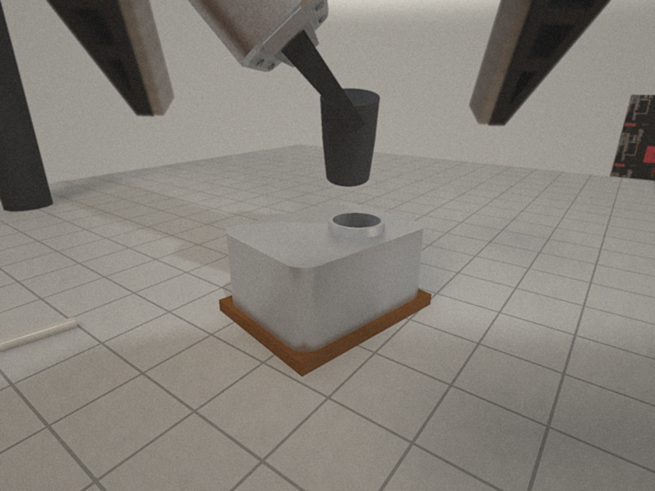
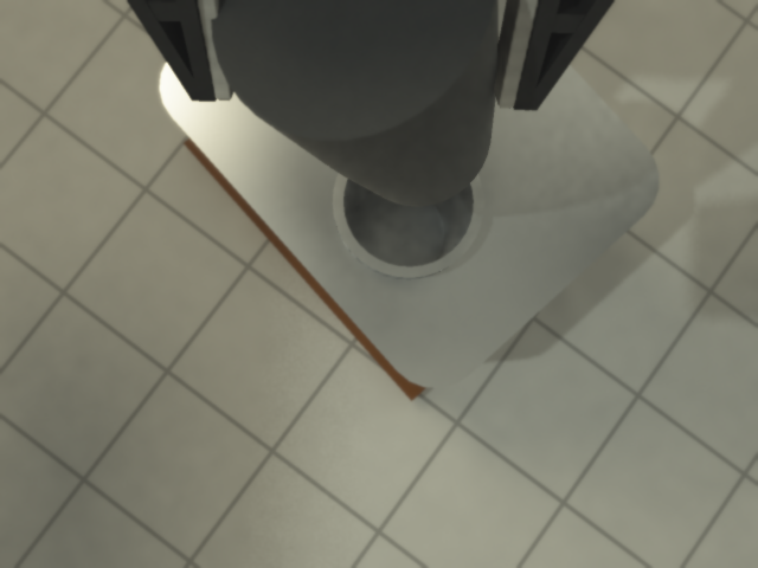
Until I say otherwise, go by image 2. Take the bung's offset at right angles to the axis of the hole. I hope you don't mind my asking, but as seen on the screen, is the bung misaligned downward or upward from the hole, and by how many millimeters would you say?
Upward, 5.9 mm
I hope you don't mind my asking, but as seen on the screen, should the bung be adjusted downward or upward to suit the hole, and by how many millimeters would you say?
Downward, 5.9 mm
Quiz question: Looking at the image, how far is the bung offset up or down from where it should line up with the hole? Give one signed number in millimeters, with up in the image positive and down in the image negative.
+5.9 mm
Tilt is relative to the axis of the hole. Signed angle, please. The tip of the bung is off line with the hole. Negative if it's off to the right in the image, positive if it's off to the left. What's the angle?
-16°
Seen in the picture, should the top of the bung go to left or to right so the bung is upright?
right
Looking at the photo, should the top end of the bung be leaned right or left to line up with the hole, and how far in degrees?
Right, 16°
